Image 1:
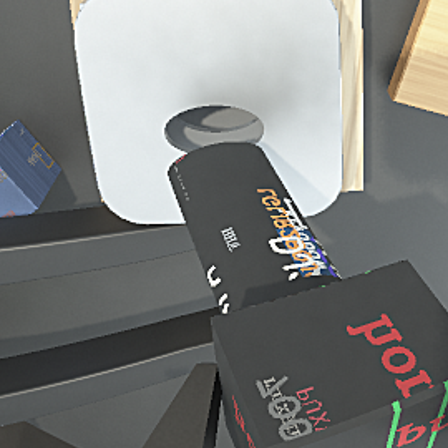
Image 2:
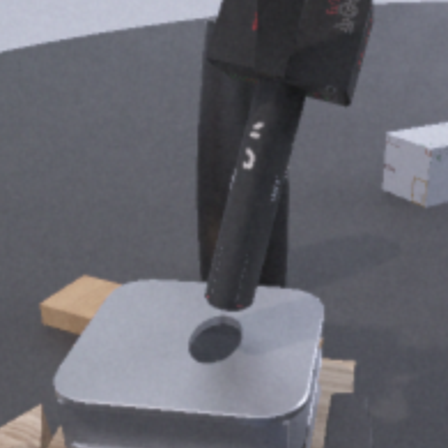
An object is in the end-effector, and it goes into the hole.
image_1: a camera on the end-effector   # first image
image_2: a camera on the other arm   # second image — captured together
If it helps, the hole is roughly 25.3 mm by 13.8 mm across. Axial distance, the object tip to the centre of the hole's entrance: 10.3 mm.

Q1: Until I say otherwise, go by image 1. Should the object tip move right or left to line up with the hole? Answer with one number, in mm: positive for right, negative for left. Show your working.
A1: Tip at (215, 161), hole at (213, 131)
Gap along the axis ≈ 10.3 mm
Pushed straight in, it lands at (218, 143)
Its miss has a component of 6.2 px right
Scale that way ≈ 4.0 px/mm
Offset = 6.2 / 4.0 = 1.6 mm
Answer: -1.6

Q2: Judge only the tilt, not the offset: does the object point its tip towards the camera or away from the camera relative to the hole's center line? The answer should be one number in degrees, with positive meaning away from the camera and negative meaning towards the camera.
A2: -7

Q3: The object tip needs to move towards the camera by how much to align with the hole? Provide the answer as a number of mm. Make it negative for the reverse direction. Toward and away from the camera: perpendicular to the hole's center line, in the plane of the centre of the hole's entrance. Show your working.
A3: Image 1: tip at (215, 161), hole at (213, 131)
Image 2: tip at (228, 303), hole at (215, 338)
Let g be the gap along the axis, d the offset away from image 1's camera, and s the offset to the right in image 1
s ≈ 1.6 mm
In image 1 it looks 7.1 mm out along the axis: 0.41 g + 0.91 d - 0.01 s = 7.1
In image 2 it looks 8.9 mm out along the axis: 0.86 g - 0.23 d + 0.45 s = 8.9
Solving: g = 10.4 mm, d = 3.2 mm
Answer: 3.2
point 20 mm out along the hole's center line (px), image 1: (207, 168)
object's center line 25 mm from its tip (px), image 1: (248, 230)
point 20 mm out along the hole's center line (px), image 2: (213, 269)
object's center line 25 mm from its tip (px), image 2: (251, 208)
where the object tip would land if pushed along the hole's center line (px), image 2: (228, 338)

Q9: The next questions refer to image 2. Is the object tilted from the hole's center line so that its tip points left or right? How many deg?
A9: 15 degrees left

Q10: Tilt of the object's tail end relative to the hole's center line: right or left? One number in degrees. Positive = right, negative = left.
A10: 15
